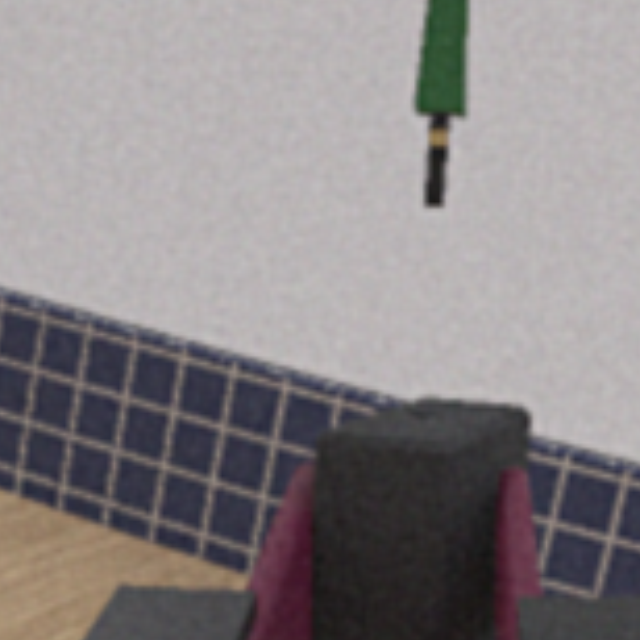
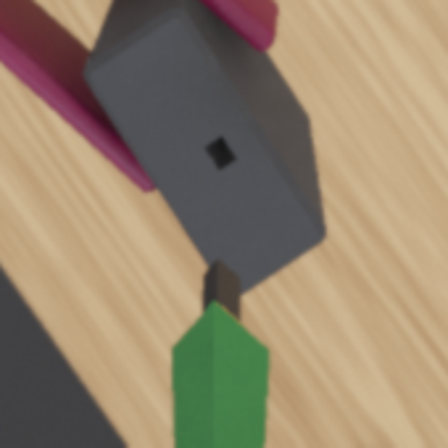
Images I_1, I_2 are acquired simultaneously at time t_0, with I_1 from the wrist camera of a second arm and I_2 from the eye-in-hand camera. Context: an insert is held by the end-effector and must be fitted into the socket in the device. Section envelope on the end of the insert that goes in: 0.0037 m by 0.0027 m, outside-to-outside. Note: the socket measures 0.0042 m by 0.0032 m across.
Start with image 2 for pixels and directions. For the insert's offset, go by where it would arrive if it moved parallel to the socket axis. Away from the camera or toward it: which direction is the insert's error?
Away from the camera.
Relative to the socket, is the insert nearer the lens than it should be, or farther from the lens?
Farther
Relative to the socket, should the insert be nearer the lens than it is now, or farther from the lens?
Nearer
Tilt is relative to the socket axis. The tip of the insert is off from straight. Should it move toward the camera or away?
away
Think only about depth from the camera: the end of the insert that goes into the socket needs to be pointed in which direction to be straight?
Away from the camera
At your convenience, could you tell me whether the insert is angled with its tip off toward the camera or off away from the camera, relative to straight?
Toward
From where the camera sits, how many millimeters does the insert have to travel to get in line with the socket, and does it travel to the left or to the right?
1 mm, to the left
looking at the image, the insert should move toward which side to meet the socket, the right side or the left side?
the left side
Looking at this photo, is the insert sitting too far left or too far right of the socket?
It's sitting too far right.
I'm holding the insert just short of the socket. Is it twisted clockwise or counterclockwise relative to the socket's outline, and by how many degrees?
Counterclockwise, 14 degrees.
